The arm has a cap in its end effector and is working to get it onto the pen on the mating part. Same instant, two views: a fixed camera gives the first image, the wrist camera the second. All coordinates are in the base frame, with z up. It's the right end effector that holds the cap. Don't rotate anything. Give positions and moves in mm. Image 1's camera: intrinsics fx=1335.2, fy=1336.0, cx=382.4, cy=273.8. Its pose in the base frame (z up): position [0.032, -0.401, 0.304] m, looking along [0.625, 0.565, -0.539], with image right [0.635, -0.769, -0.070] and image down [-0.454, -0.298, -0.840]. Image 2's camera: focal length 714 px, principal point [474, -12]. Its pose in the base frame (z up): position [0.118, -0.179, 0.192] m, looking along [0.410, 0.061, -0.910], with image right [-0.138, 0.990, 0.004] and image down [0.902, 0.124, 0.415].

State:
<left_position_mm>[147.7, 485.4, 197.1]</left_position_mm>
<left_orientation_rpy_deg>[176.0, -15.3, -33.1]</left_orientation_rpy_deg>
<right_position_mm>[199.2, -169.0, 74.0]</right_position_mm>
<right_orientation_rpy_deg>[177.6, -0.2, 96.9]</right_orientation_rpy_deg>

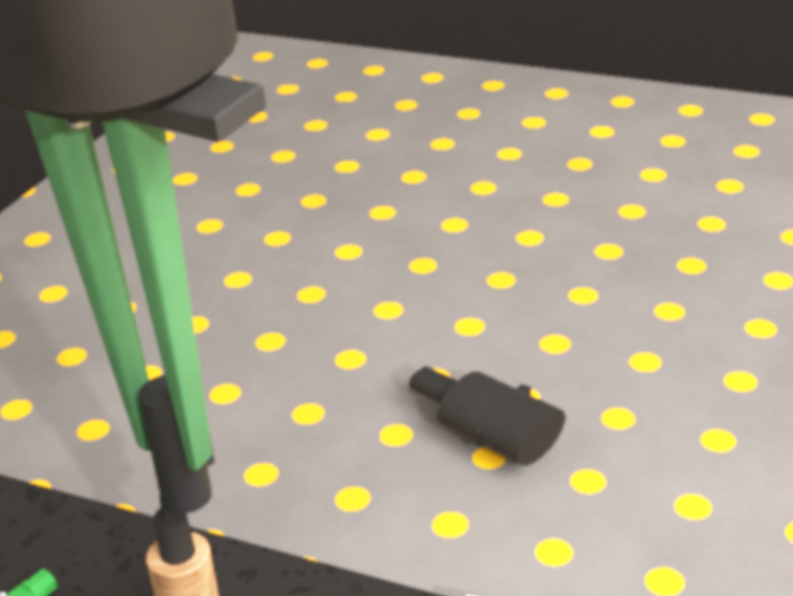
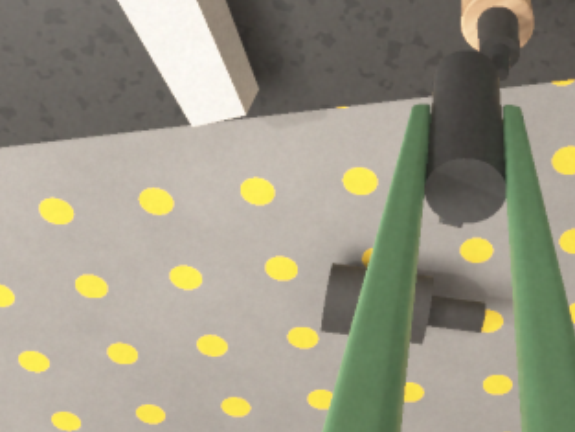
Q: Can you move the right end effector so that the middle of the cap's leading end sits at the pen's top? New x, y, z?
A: [197.6, -161.6, 73.9]
